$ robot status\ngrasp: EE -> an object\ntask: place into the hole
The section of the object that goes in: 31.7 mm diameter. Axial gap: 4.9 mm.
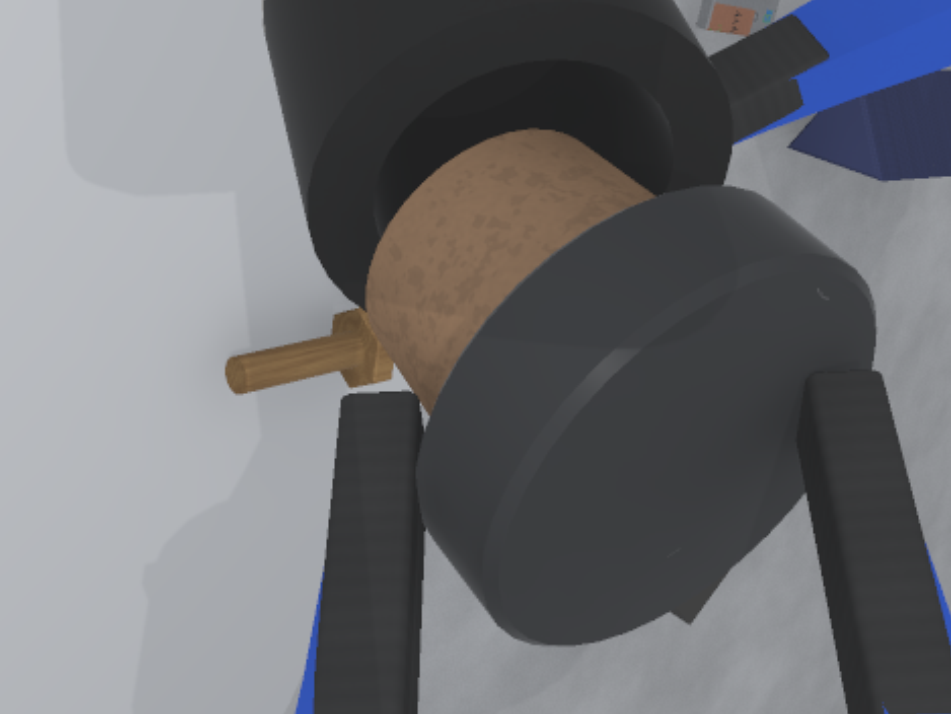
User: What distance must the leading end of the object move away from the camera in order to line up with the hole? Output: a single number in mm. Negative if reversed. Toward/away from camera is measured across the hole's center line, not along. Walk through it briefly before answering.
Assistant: Leading end at [491, 251], hole at [527, 187]
Gap along the axis ≈ 4.9 mm
Pushed straight in, it lands at [479, 220]
Its miss has a component of 14.1 px away from the camera
Scale that way ≈ 6.8 px/mm
Offset = 14.1 / 6.8 = 2.1 mm
=> -2.1
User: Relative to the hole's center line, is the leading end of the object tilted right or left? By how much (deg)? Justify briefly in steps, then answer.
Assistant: Leading end at [491, 251]
30 mm back along its center line: [670, 437]
If it were straight, that would be at [572, 480]
The difference has a component of 107.2 px right
At about 11.2 px/mm, that's 107.2 / 11.2 = 9.6 mm
Its rear end leans asin(9.6 / 30) = 19° that way, so its leading end points left
=> left, 19°
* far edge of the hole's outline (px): [562, 284]
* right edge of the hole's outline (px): [671, 132]
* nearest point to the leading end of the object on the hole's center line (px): [539, 217]
